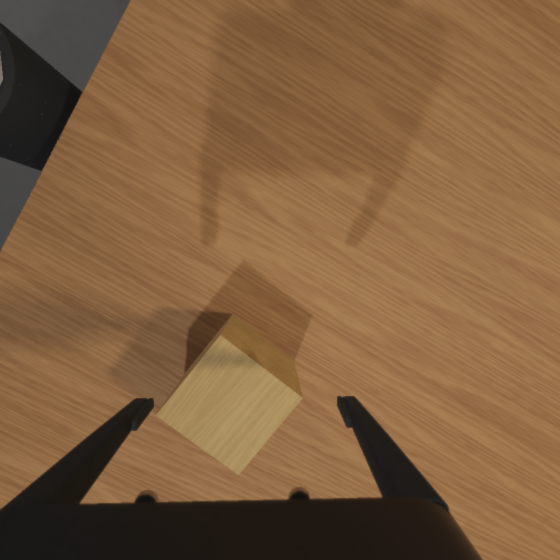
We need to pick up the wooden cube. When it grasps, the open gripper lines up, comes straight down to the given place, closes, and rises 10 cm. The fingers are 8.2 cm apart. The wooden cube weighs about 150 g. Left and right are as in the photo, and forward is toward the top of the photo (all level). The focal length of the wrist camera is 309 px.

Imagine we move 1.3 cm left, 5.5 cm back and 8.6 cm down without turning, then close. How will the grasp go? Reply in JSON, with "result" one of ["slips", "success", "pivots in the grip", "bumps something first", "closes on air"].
{"result": "slips"}

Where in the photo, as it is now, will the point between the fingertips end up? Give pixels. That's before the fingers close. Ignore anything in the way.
(237, 417)

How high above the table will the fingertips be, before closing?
2.0 cm

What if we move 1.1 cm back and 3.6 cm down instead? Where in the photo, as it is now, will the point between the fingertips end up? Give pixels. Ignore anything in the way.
(251, 389)

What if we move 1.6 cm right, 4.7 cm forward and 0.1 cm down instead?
(282, 297)

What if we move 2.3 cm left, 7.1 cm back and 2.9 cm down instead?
(210, 497)

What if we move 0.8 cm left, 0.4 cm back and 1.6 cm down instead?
(232, 392)
